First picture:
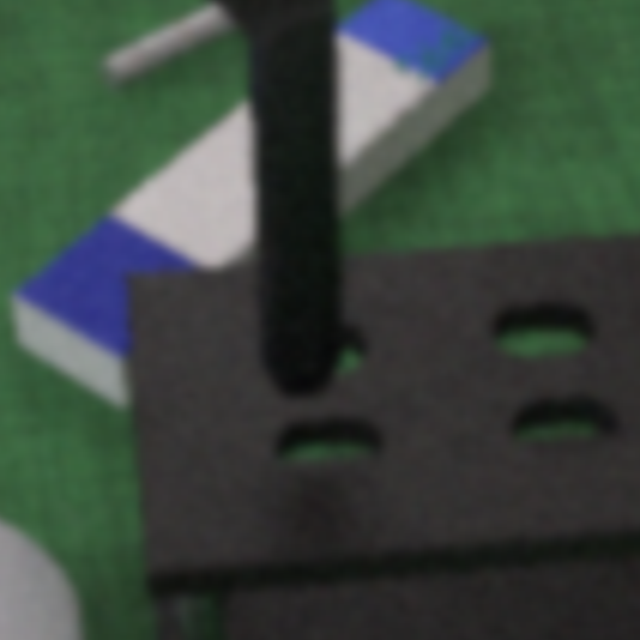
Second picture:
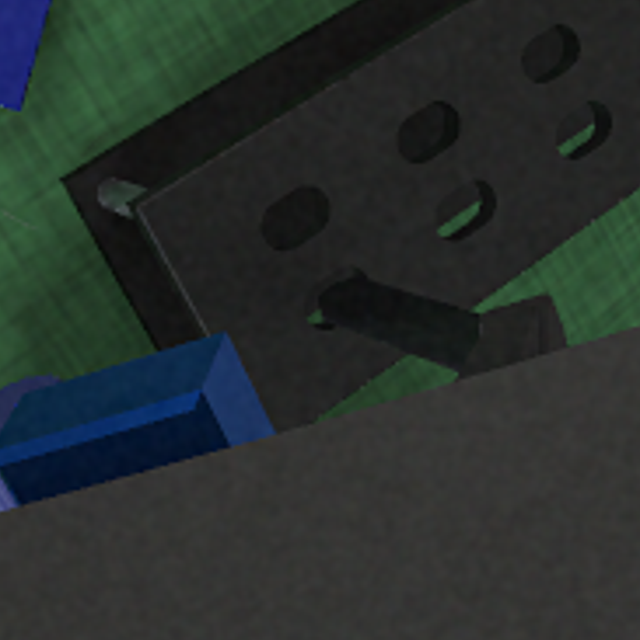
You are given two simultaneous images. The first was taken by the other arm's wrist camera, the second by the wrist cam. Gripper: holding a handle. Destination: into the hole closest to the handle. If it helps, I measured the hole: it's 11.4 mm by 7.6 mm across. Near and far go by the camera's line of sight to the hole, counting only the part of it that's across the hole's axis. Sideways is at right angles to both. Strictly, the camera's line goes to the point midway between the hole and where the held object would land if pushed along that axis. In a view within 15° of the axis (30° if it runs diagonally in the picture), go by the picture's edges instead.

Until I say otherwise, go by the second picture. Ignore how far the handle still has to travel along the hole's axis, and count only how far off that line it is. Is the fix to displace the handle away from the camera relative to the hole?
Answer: Yes
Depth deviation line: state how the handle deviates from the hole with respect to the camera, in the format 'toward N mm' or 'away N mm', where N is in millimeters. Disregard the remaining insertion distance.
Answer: toward 3.8 mm
